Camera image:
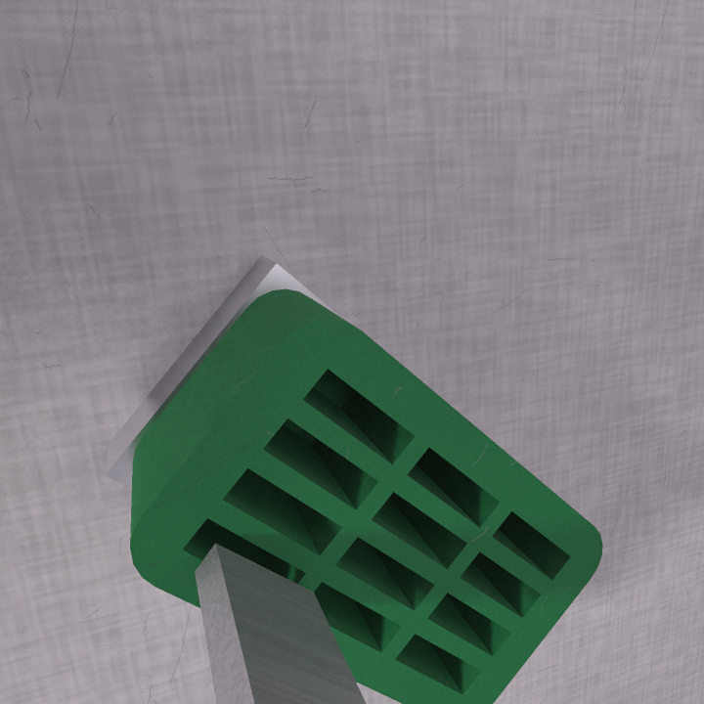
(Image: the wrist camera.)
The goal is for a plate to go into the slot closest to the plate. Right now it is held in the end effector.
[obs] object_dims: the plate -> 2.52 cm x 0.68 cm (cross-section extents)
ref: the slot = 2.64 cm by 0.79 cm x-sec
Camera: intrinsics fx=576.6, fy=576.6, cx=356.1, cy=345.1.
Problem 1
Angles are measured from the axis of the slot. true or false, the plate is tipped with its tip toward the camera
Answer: false
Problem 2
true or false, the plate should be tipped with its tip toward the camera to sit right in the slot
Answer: true
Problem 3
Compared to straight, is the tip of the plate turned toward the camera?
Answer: No
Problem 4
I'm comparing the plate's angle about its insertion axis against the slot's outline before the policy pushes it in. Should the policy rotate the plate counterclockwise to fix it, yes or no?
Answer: No.
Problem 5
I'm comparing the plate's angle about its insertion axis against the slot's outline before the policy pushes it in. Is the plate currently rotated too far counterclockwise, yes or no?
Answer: Yes.
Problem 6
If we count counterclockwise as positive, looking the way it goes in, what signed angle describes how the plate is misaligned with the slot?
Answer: 2°
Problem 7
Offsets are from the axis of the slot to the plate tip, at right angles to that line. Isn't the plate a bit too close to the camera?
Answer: No
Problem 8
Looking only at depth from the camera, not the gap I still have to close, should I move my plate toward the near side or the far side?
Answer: Toward the near side.
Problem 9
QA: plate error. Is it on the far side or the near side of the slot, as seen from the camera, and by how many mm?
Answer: Far side, 3.0 mm
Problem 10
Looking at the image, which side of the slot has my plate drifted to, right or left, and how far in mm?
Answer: Right, 0.7 mm
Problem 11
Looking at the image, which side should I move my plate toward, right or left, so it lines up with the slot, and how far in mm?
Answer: Left, 0.7 mm
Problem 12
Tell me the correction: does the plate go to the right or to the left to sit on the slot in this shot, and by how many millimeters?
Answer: To the left, 0.7 millimeters
